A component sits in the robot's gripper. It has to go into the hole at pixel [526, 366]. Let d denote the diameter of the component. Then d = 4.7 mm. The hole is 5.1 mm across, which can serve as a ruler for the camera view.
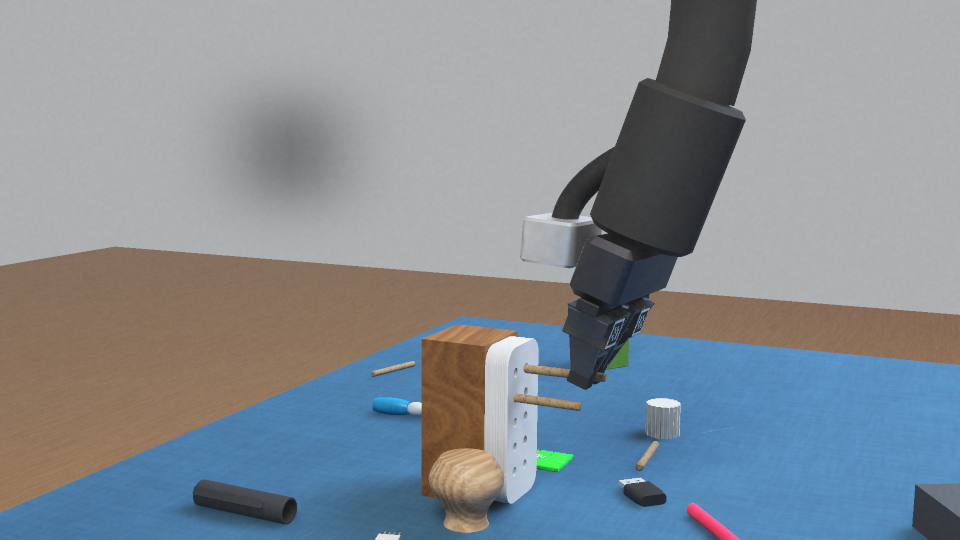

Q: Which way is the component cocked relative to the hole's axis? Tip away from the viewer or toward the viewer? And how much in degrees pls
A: 3.1° away
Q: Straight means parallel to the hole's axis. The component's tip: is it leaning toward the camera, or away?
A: away
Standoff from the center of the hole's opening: 2.4 mm
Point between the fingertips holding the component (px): (583, 381)
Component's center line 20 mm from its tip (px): (558, 372)
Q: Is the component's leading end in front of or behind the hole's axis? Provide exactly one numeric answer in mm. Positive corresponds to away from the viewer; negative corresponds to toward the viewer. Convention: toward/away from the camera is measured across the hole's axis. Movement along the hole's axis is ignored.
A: -7.7
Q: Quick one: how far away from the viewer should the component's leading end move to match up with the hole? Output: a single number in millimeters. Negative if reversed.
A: 7.7
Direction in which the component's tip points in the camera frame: [-0.88, -0.06, 0.48]
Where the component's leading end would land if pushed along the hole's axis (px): (520, 368)
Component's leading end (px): (524, 368)
